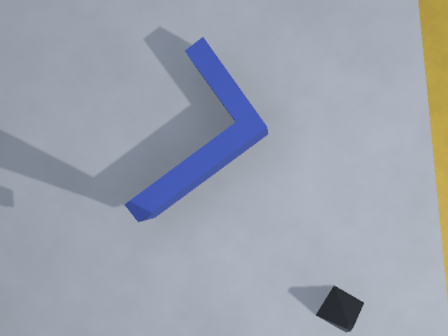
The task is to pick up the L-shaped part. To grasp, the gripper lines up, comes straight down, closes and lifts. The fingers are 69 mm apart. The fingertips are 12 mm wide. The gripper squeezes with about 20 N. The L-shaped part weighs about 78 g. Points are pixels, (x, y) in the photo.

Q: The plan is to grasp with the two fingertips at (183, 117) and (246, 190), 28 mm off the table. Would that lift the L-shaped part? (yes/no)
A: yes
